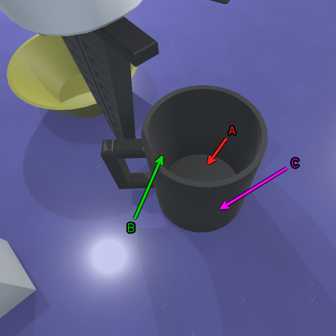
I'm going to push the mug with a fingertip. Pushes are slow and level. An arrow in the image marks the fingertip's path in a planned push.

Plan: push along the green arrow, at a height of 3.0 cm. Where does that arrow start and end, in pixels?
From [135, 218] to [161, 157]

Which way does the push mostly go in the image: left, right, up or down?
up

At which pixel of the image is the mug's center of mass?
[193, 170]

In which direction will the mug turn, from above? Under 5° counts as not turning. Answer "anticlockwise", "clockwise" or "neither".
clockwise
